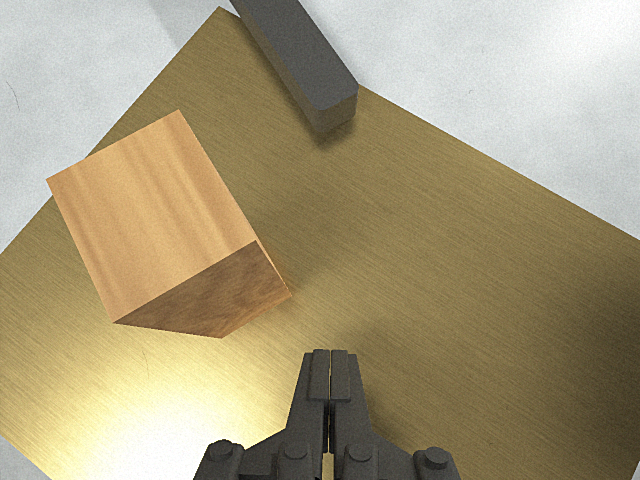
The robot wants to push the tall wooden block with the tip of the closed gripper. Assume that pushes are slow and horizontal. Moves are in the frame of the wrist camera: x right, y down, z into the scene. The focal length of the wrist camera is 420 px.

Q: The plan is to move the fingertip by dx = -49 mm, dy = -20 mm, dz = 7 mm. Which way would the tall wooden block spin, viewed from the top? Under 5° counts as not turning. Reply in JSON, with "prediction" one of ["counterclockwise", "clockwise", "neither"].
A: {"prediction": "clockwise"}

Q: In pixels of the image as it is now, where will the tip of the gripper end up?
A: [178, 305]

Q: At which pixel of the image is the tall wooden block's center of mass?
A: [205, 255]

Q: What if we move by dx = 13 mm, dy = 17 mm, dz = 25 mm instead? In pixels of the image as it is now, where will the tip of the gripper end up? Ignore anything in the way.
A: [363, 397]

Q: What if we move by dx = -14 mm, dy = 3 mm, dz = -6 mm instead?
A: [283, 392]

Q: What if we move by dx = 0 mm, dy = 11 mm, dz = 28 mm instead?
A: [328, 380]

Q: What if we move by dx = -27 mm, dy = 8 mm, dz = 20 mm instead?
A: [252, 380]
